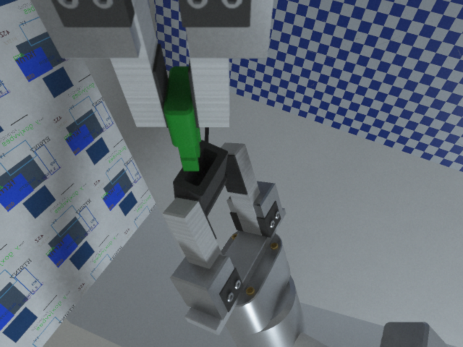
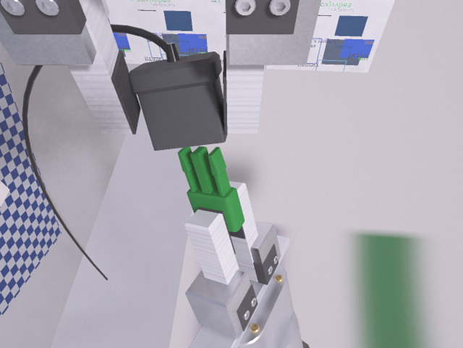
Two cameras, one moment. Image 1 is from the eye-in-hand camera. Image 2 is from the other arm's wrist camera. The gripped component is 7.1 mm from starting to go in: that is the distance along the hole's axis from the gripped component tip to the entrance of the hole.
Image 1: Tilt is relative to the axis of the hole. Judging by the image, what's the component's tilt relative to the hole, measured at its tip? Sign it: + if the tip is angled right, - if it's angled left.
6°

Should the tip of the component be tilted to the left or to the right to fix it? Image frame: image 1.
The tip should be tilted to the left.

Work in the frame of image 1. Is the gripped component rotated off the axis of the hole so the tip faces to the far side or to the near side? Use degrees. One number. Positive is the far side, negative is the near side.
0

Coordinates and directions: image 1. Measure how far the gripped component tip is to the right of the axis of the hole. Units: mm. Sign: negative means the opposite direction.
-4

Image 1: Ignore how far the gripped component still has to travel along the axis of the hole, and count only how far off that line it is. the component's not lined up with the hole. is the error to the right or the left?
to the left

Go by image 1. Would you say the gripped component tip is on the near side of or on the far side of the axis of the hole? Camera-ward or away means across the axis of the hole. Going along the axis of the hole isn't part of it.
far side

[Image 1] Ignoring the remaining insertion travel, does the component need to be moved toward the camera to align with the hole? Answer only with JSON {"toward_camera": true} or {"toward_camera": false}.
{"toward_camera": true}

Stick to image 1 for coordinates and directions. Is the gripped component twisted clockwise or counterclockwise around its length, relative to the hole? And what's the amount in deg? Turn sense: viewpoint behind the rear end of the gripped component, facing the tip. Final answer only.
24° counterclockwise

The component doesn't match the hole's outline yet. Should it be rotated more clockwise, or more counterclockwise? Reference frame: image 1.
It should be rotated more clockwise.

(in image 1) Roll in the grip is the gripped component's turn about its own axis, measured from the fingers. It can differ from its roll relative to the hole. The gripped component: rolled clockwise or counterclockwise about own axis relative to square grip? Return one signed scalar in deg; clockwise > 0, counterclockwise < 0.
0

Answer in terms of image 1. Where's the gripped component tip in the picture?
(192, 154)

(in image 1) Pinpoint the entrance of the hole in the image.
(201, 166)

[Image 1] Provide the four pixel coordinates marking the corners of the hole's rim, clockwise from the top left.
(204, 147), (218, 153), (198, 187), (183, 180)

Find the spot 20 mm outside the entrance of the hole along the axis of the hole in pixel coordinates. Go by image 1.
(202, 141)

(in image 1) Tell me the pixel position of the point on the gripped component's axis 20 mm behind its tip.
(187, 126)

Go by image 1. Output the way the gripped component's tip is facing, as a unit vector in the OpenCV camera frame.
[0.01, 0.52, 0.85]

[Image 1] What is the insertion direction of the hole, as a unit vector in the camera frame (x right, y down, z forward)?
[-0.09, 0.52, 0.85]

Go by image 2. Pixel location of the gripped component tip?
(198, 149)

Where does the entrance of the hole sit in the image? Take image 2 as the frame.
(192, 139)

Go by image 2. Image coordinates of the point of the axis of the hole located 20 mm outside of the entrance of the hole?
(202, 181)

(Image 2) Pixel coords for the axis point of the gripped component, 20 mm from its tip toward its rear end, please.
(209, 187)

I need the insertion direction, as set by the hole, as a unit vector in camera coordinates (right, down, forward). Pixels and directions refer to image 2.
[-0.17, -0.87, -0.46]

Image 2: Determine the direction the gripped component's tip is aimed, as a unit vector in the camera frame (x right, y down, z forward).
[-0.22, -0.82, -0.53]

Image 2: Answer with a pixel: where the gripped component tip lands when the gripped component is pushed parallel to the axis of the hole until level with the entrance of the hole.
(194, 134)

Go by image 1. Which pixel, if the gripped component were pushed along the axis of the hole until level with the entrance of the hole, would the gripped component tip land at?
(192, 162)

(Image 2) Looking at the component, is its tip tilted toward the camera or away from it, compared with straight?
toward

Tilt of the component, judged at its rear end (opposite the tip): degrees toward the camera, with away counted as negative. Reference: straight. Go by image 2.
-4°
